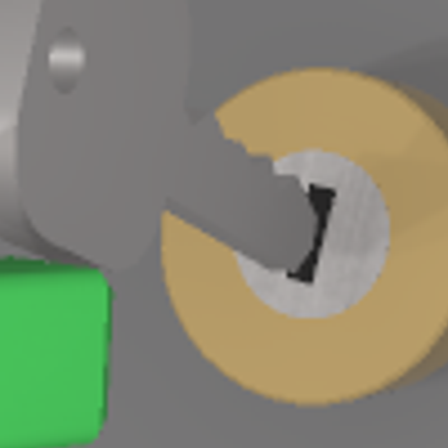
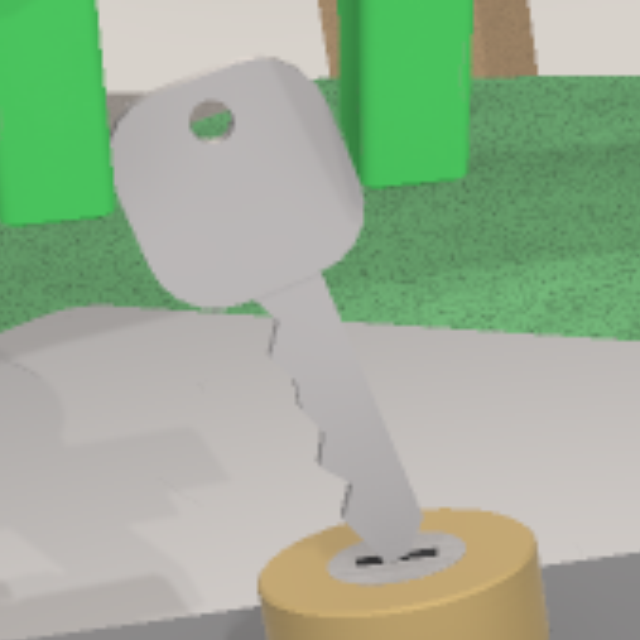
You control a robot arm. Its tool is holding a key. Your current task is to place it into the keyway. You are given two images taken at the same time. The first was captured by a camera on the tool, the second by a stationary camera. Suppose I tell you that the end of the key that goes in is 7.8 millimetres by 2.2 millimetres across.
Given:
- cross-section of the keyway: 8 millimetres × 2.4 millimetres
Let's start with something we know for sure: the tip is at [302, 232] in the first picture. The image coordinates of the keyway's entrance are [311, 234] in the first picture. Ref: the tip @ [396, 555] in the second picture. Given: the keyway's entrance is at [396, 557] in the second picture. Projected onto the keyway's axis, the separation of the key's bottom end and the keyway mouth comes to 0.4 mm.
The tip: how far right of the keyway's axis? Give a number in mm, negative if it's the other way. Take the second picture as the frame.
0
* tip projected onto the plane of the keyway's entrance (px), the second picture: [396, 559]
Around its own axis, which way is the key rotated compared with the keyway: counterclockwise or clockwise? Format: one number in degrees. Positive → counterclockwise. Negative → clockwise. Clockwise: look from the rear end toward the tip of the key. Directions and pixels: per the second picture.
+11.2
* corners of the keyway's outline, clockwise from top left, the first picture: [310, 183], [336, 190], [312, 285], [286, 277]
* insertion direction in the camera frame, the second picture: [0.10, 0.93, 0.34]
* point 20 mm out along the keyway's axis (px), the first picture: [206, 233]
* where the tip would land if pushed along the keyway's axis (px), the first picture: [304, 232]
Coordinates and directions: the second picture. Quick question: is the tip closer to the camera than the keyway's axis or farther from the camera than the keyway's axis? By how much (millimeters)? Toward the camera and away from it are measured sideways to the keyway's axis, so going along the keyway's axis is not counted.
closer, 1 mm
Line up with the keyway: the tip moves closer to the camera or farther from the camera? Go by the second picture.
farther
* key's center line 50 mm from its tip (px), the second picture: [193, 80]
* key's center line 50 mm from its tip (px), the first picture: [10, 39]
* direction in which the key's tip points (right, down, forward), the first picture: [0.20, 0.36, 0.91]
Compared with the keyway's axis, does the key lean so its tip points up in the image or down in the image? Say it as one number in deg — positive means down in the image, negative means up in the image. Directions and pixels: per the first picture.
+12.6
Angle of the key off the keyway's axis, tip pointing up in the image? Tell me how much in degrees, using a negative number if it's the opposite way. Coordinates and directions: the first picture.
-12.6
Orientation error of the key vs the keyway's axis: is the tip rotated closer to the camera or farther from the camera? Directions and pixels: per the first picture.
farther
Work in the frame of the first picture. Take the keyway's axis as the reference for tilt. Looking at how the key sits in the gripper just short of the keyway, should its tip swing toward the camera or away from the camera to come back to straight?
Its tip should swing 2.0° toward the camera.
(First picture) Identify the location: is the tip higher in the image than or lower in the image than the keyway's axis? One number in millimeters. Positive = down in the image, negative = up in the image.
0
